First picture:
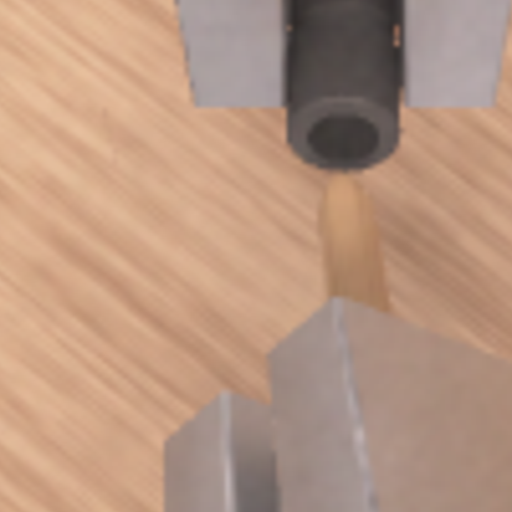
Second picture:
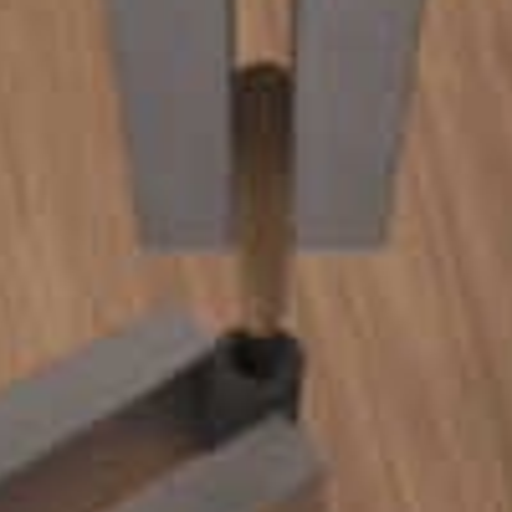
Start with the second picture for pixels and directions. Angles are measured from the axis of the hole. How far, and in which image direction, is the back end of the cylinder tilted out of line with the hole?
4° to the left

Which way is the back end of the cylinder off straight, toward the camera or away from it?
Away from the camera, by 4°.
